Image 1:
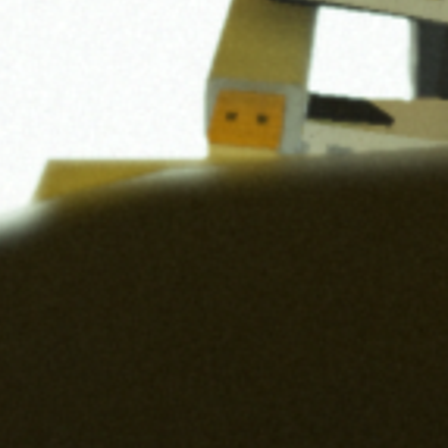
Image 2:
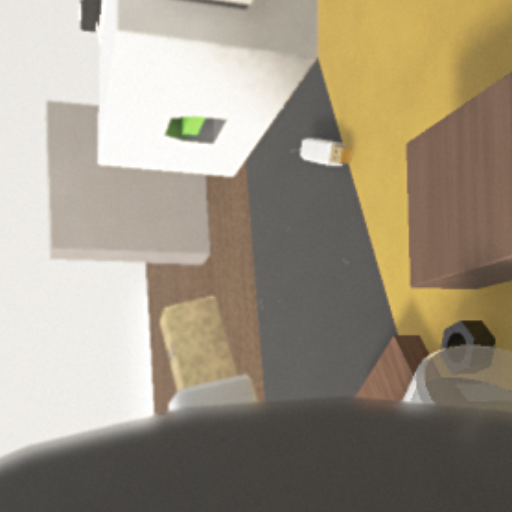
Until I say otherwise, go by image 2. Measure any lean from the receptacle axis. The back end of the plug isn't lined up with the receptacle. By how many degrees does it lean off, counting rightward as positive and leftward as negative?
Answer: +15°
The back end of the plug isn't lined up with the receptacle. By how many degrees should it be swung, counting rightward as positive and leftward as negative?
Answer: -15°
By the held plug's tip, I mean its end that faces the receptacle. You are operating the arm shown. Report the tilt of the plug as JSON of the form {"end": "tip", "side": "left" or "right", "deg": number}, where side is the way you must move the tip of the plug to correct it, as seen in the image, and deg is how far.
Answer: {"end": "tip", "side": "right", "deg": 15}
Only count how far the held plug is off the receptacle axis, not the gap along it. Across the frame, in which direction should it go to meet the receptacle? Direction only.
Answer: right
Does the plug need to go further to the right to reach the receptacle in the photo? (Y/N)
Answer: Y
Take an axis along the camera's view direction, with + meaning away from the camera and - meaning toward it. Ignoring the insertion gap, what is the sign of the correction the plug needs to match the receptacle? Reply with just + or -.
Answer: +
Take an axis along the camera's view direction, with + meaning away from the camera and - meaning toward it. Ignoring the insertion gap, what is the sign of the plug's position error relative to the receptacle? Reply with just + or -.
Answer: -
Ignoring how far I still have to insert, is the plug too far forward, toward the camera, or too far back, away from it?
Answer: It's too far forward.
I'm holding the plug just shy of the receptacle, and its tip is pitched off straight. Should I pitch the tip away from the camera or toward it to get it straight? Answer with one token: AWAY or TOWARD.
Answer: TOWARD
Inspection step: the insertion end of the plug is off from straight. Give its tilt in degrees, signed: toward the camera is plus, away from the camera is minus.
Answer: -6°
